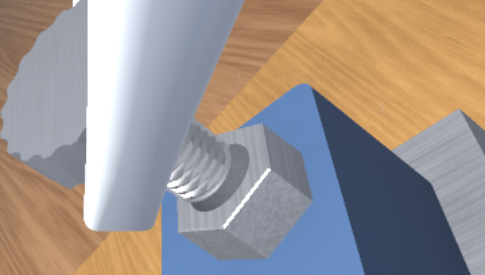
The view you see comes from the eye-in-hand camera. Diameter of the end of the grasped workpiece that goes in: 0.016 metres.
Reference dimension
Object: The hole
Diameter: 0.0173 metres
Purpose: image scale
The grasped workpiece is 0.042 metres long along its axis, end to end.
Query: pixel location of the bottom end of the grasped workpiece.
[203, 171]

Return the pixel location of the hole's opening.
[218, 177]

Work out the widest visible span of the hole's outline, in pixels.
79 px

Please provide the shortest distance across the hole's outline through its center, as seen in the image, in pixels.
42 px

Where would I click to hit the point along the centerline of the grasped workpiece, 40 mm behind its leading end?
[74, 76]

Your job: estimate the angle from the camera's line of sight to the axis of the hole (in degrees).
59°

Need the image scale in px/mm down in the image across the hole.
4.6

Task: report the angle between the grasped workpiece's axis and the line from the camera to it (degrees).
48°

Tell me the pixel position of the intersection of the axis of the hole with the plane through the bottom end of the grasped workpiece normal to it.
[207, 169]

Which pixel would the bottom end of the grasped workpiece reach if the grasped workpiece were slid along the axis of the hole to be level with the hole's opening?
[214, 179]

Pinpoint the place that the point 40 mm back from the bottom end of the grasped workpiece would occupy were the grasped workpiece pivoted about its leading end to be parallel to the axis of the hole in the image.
[59, 67]

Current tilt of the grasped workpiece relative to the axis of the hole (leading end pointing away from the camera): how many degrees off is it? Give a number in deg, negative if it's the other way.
12

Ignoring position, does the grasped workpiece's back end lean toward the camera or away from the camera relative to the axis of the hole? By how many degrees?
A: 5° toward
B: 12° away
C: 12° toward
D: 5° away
C

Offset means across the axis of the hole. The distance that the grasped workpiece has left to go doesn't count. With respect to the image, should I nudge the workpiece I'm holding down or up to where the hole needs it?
up

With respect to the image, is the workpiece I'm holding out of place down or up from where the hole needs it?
down

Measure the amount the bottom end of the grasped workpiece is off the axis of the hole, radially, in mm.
1.2 mm
